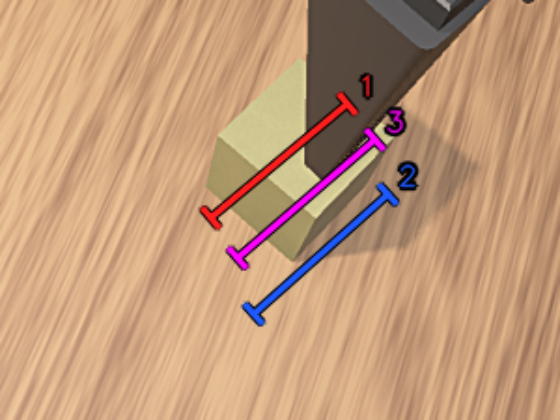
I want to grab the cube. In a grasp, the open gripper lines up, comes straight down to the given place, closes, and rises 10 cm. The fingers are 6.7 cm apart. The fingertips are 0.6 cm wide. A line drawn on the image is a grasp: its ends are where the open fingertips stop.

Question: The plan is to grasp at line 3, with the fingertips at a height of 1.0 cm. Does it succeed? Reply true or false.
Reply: true
